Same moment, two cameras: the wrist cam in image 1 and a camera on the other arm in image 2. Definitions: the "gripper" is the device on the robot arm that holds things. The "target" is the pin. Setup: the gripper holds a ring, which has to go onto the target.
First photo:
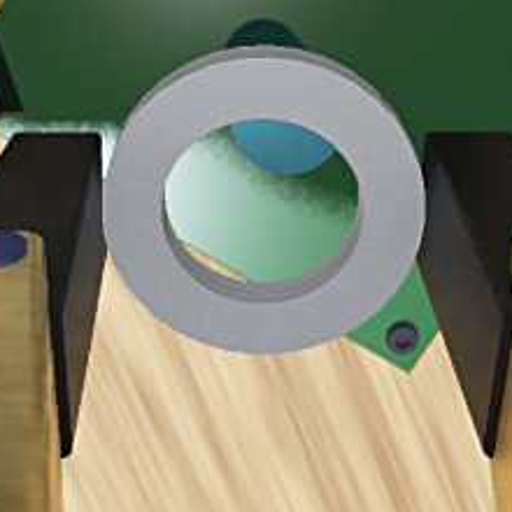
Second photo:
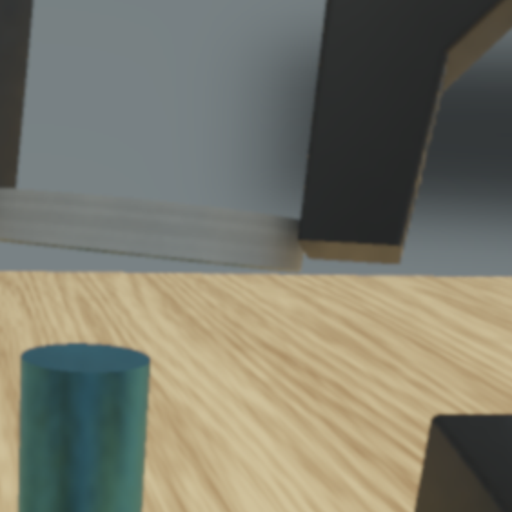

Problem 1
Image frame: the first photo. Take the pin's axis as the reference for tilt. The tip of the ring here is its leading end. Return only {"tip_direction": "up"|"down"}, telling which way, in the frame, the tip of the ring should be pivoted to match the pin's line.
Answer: {"tip_direction": "down"}
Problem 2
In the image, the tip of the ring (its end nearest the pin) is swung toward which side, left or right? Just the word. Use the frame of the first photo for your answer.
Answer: right
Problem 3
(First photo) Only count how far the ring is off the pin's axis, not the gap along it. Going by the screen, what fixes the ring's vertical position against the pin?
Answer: Bring it higher
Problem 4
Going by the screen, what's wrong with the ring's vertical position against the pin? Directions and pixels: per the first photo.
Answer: It's low
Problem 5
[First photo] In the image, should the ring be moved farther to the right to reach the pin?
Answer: Yes
